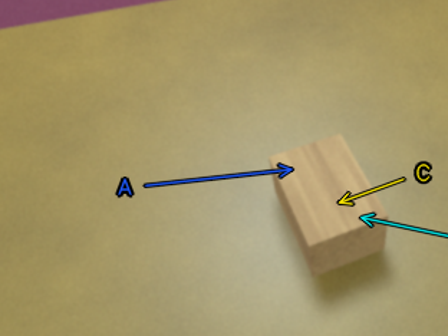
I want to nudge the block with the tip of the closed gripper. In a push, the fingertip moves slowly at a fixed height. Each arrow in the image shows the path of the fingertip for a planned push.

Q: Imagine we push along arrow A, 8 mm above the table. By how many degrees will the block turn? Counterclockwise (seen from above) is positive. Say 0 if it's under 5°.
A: -28

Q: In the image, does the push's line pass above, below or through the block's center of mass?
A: Above it

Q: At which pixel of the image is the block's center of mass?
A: (327, 203)

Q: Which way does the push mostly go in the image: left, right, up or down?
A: right
